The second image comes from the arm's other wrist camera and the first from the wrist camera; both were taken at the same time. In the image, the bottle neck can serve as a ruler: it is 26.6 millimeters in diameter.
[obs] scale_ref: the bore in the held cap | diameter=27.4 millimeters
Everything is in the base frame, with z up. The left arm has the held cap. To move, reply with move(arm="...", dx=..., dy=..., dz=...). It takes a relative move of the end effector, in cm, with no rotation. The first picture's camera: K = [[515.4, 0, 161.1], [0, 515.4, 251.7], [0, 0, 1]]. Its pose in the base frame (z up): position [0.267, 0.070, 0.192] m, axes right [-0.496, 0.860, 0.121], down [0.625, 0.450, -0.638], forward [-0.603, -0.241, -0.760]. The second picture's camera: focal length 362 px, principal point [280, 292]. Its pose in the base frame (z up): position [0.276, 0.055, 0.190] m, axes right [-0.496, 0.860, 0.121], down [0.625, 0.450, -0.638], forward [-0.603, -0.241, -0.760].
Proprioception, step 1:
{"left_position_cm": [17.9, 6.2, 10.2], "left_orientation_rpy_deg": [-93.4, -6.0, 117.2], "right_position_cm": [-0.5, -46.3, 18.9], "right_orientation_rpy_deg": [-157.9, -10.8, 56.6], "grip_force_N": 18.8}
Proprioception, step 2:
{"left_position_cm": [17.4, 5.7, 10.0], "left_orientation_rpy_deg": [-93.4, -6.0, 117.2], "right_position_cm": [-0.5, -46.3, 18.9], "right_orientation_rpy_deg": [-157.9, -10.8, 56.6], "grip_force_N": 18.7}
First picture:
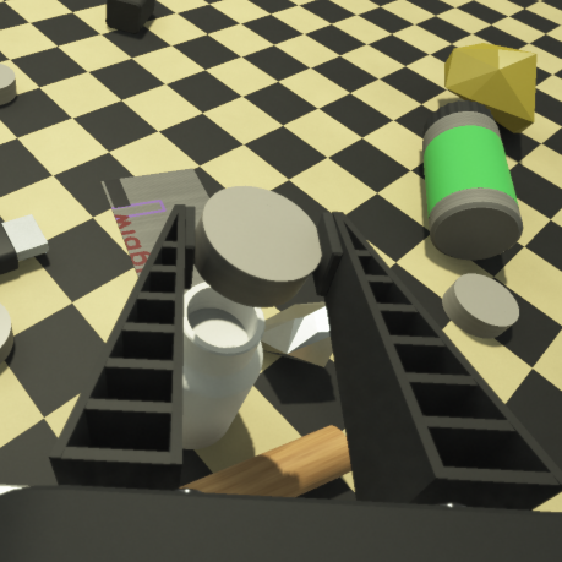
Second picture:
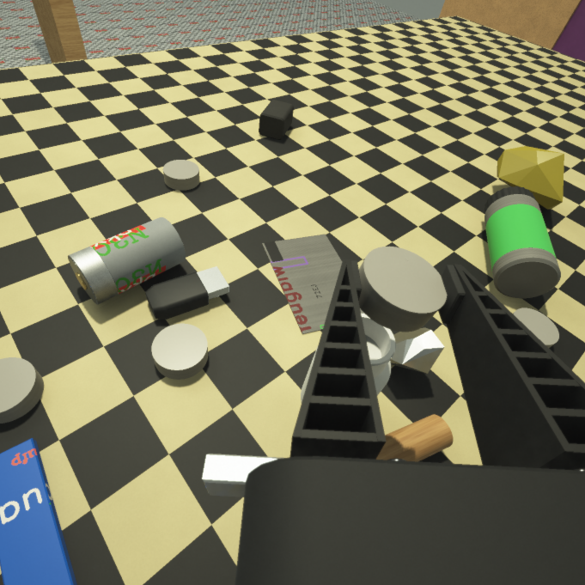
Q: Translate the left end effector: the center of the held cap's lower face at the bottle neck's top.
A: move(arm="left", dx=-0.1, dy=-0.1, dz=-2.9)
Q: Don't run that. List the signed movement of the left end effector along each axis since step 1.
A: [-0.5, -0.5, -0.2]
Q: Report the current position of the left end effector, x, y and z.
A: [17.4, 5.7, 10.0]
